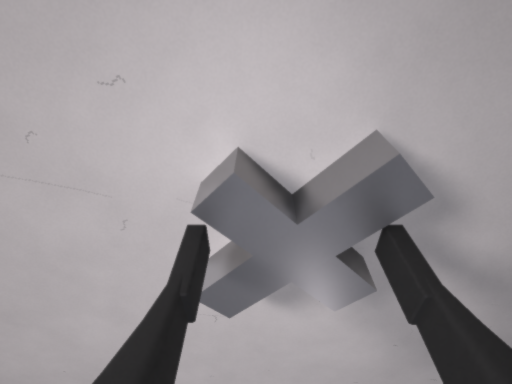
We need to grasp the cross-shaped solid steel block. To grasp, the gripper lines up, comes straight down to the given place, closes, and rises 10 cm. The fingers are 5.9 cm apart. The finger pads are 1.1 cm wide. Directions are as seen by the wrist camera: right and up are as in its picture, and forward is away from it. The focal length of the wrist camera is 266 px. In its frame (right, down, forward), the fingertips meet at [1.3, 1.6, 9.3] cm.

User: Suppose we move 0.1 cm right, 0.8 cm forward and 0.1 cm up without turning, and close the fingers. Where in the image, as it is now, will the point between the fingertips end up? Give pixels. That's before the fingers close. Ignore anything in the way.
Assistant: [293, 232]

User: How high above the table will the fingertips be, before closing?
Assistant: 0.5 cm

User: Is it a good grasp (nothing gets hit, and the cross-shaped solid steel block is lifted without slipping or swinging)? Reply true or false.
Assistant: true

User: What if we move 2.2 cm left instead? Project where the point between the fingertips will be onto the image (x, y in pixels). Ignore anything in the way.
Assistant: [229, 238]
